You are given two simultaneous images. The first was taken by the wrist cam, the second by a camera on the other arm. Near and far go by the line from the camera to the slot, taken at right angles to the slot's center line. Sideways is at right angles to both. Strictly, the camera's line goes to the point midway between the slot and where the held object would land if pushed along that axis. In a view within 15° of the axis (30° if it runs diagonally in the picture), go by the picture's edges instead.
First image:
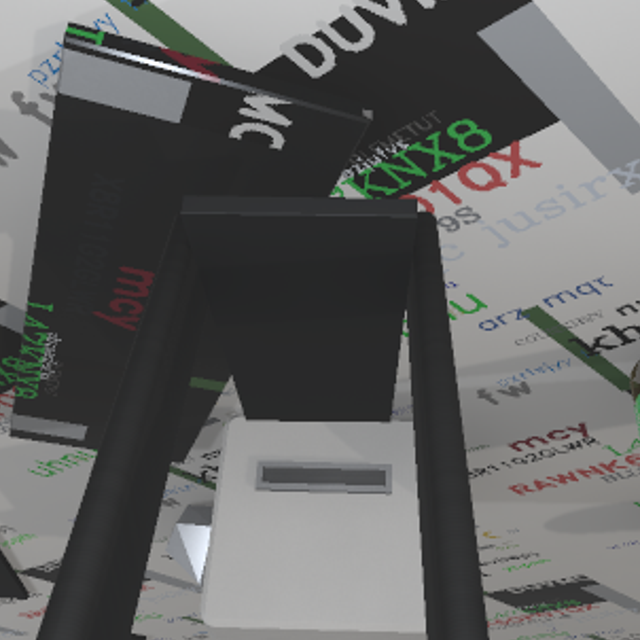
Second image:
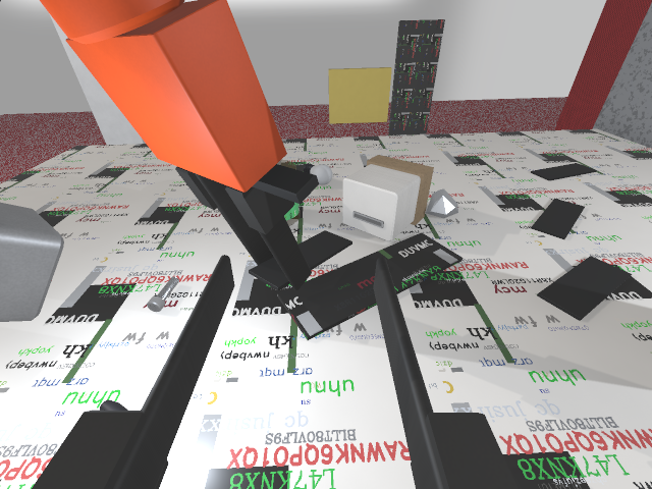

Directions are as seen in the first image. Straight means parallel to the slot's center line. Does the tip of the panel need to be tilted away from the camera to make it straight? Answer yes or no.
no
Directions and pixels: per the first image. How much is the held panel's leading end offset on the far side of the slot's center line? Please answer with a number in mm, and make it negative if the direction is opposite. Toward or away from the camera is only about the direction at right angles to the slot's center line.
-5.6
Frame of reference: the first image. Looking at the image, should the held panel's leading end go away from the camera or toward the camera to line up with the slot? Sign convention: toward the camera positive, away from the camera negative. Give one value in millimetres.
-5.6
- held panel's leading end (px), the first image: [318, 415]
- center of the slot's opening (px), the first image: [324, 476]
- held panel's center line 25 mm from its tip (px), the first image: [315, 378]
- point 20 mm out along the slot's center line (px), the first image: [322, 448]
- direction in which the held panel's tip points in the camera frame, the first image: [-0.02, 0.54, 0.84]
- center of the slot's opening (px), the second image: [367, 219]
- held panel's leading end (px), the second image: [338, 236]
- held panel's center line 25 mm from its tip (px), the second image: [322, 246]
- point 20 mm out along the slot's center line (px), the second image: [357, 227]
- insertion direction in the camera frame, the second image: [0.63, -0.46, 0.62]
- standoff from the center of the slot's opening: 52.8 mm
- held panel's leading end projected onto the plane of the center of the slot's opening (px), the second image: [367, 215]
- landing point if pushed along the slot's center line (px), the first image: [323, 496]
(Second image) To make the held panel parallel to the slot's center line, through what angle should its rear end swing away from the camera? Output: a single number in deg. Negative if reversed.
5
